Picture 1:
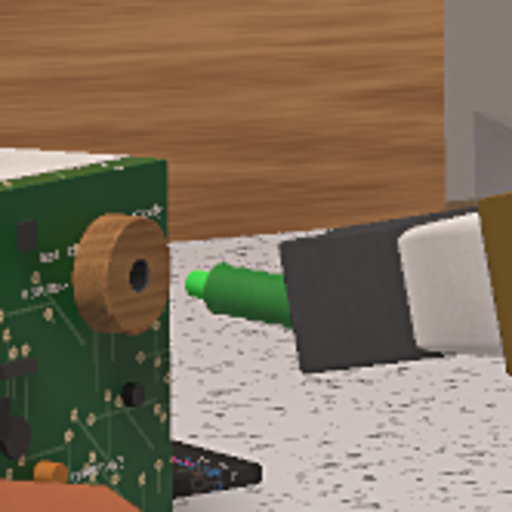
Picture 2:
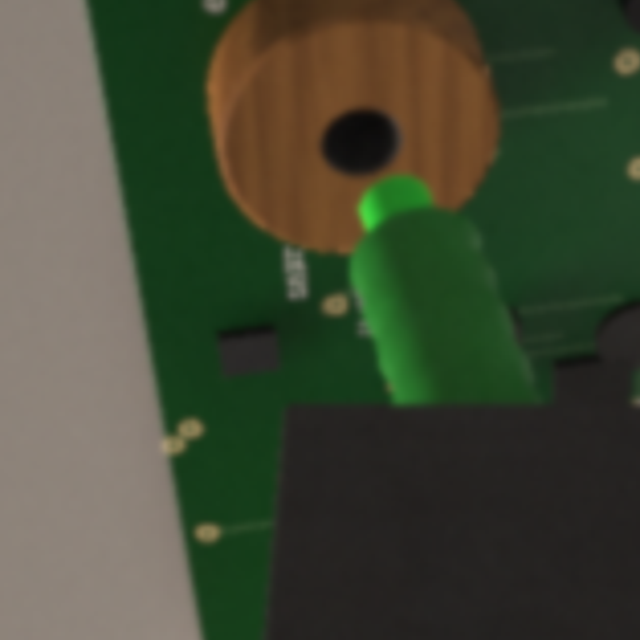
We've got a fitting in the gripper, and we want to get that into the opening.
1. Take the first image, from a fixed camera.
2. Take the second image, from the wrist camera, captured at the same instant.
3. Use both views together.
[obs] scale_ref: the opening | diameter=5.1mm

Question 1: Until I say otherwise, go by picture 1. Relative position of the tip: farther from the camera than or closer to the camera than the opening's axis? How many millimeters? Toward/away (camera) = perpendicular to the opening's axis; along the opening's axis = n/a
2 mm farther
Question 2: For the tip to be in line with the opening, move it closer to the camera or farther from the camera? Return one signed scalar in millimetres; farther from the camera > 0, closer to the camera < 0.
-2
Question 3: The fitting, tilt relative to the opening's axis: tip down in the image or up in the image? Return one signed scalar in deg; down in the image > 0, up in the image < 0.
-5.0
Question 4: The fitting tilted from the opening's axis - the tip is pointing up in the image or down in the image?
up
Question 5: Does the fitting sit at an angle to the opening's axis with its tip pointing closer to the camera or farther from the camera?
farther
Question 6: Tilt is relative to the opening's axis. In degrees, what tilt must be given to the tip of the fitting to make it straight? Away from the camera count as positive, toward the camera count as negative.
-3.2°
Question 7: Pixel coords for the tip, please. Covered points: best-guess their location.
(193, 283)
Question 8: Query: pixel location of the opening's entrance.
(139, 275)
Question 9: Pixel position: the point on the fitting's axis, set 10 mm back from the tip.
(243, 293)
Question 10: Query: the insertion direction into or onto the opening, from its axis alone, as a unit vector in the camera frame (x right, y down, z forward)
[-0.86, -0.04, 0.50]
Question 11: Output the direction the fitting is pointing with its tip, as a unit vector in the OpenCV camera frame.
[-0.82, -0.12, 0.55]
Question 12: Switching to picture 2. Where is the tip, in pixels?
(394, 201)
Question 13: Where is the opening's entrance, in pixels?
(361, 142)
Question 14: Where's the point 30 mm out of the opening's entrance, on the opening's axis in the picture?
(442, 458)
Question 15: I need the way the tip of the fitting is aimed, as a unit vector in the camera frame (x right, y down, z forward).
[-0.27, -0.80, 0.54]
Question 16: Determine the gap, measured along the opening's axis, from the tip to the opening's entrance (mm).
9
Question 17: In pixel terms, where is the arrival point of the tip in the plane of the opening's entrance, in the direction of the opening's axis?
(372, 115)
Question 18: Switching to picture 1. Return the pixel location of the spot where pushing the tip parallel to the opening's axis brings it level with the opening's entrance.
(146, 279)
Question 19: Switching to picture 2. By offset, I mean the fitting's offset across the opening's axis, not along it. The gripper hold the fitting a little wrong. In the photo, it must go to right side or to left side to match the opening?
Left side
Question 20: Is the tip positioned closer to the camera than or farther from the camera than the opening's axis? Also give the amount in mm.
2 mm closer
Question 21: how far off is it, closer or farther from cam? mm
closer, 2 mm
